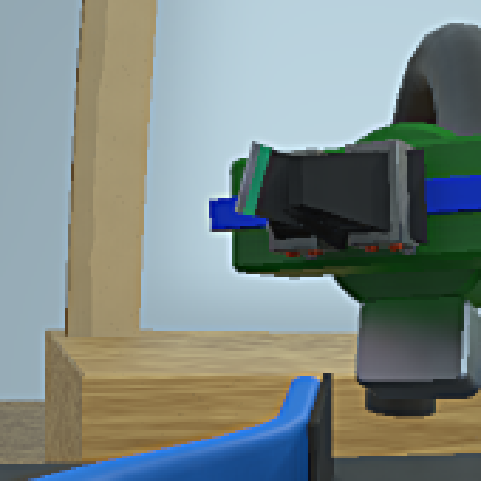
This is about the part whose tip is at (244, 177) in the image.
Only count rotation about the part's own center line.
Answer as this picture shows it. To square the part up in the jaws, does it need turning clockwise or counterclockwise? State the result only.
Counterclockwise

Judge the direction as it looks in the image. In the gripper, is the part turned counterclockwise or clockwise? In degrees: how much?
Clockwise, 18°

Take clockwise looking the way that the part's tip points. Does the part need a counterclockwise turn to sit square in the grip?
No
